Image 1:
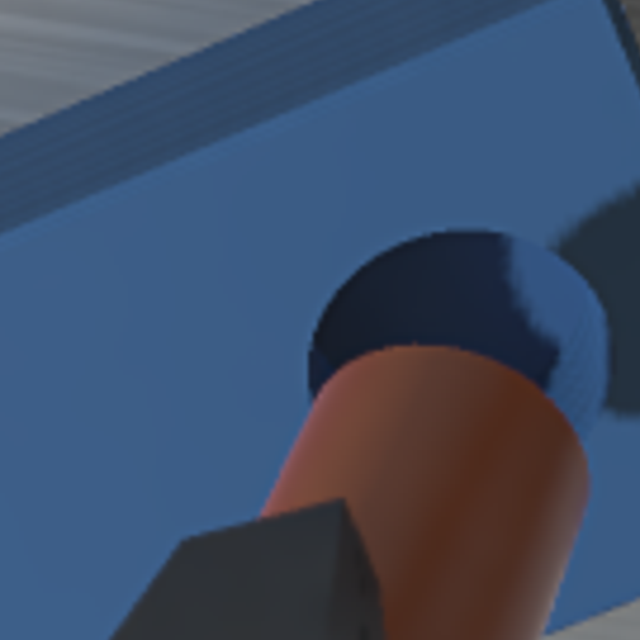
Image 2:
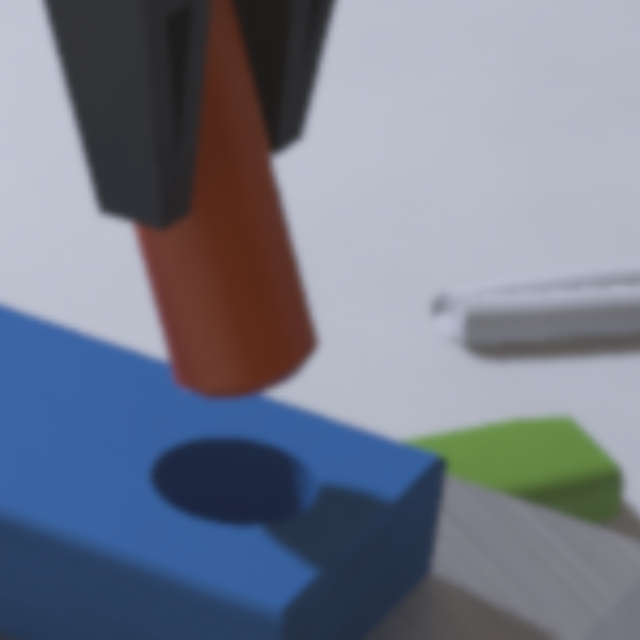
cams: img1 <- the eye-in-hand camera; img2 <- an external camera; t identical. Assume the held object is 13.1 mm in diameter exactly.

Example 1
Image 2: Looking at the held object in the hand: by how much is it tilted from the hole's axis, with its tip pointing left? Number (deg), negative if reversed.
-20
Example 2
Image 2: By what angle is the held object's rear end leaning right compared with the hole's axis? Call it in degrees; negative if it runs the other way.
-20
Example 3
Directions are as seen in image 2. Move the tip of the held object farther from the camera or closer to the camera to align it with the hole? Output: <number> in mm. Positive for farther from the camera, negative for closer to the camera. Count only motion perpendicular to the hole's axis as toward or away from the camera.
-1.9
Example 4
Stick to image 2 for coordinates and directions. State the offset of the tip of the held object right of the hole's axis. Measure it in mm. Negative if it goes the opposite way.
+0.4
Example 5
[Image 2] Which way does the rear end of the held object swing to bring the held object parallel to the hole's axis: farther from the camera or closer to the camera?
closer
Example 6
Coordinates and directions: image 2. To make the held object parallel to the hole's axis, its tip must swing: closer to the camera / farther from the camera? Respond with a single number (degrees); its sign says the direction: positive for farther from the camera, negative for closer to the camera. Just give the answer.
+8
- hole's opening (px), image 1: (461, 369)
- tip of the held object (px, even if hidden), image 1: (456, 443)
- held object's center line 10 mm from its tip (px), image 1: (397, 585)
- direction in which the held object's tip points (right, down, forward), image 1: [0.25, -0.63, 0.74]
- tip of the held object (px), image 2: (250, 375)
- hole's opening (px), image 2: (233, 480)
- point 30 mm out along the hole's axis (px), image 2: (269, 185)
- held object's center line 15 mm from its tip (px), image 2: (209, 219)
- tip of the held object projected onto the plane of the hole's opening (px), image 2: (238, 470)
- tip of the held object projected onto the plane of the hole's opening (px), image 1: (437, 341)
